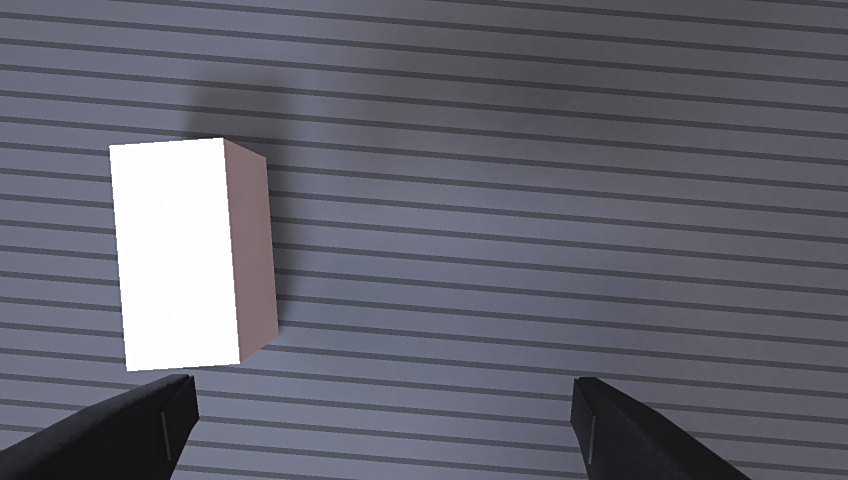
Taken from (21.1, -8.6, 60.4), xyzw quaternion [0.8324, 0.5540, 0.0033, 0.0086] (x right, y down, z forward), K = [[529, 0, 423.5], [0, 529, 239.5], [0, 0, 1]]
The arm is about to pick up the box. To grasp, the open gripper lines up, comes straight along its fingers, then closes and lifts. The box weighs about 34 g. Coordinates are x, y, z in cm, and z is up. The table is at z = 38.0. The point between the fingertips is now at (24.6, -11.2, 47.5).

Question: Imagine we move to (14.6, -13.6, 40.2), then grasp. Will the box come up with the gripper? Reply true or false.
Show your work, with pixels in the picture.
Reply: Open fingertips: (118, 122) and (359, 124)
Their height above the table: 2.2 cm
Way in: clear.
The fingers overlap it by 2.8 cm from their tips.
Width at the pads: 3.7 cm
Once gripped, the pads press on it head-on.
Weight: about 34 g
Center of mass: (204, 252)
The pads can hold that.
Answer: true

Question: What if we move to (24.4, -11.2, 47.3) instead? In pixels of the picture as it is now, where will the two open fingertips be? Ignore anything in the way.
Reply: (198, 389) and (567, 391)

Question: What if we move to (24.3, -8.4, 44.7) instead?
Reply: (318, 323) and (627, 326)

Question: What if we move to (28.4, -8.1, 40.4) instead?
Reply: (392, 401) and (635, 403)

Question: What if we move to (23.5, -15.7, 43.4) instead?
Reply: (108, 381) and (393, 383)

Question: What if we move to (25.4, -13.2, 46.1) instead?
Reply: (164, 438) and (501, 441)

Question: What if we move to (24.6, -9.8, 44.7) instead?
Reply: (279, 350) and (587, 352)
